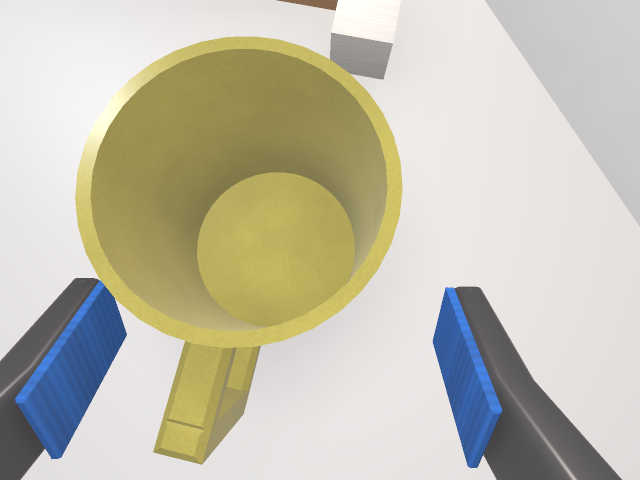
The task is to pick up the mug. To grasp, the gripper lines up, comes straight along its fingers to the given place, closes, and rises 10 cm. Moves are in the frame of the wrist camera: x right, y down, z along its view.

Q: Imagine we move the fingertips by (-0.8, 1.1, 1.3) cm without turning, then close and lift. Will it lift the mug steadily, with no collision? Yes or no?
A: Yes

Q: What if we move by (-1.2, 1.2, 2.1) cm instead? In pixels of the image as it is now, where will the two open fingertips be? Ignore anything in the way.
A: (110, 334) and (377, 340)

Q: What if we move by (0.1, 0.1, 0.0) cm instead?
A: (122, 309) and (441, 316)

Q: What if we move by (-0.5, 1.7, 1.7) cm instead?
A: (132, 355) and (406, 362)

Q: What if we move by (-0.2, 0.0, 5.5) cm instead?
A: (182, 284) and (391, 289)

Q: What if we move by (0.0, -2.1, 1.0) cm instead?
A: (137, 227) and (427, 233)

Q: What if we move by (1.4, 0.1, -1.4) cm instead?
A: (150, 321) and (518, 329)

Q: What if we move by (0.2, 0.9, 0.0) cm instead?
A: (128, 342) and (447, 349)

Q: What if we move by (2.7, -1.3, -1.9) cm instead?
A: (202, 261) and (593, 270)
